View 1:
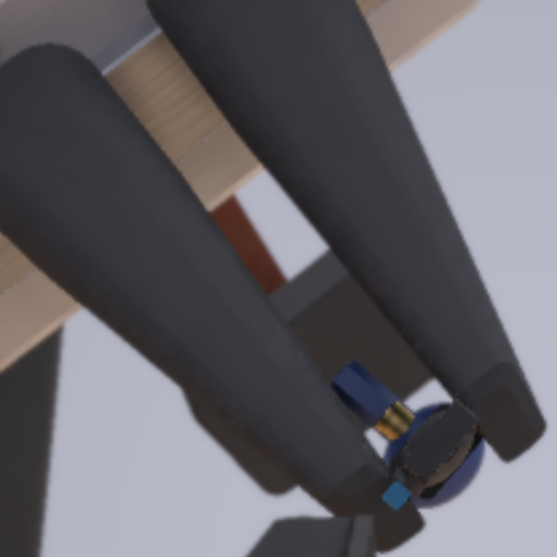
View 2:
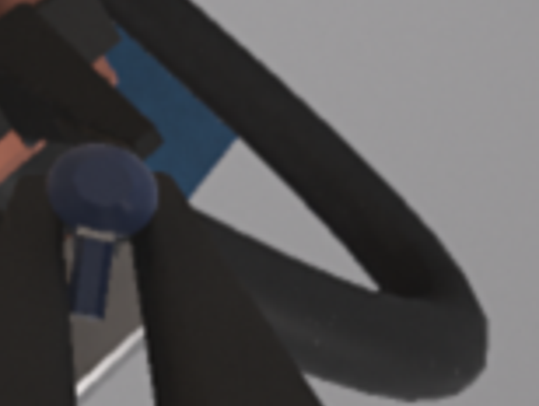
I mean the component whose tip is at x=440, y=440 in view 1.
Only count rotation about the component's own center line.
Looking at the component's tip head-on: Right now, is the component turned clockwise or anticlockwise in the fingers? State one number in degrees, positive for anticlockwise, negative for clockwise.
12

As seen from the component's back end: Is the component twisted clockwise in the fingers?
yes

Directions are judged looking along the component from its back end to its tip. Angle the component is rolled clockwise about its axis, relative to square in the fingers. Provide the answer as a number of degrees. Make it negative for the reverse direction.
12

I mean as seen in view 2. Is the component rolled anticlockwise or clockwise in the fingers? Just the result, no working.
clockwise
